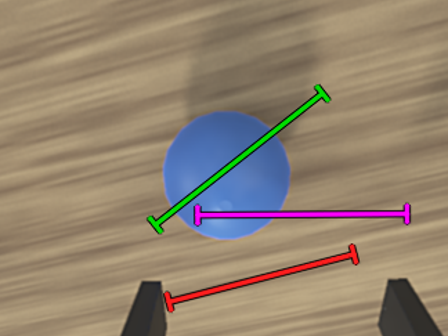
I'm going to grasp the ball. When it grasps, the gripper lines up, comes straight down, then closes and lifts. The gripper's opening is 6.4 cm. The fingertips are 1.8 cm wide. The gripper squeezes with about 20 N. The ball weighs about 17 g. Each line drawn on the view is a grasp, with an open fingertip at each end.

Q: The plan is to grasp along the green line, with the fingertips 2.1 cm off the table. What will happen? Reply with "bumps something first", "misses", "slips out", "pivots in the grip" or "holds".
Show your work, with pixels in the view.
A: Open fingertips: (155, 224) and (322, 93)
Way in: clear.
The fingers overlap it by 1.7 cm from their tips.
Width at the pads: 3.7 cm
Once gripped, the pads press on it about 10° from head-on.
Weight: about 17 g
Center of mass: (227, 176), 0.3 cm horizontally from the middle of where it's gripped
The pads can hold that.
Answer: holds
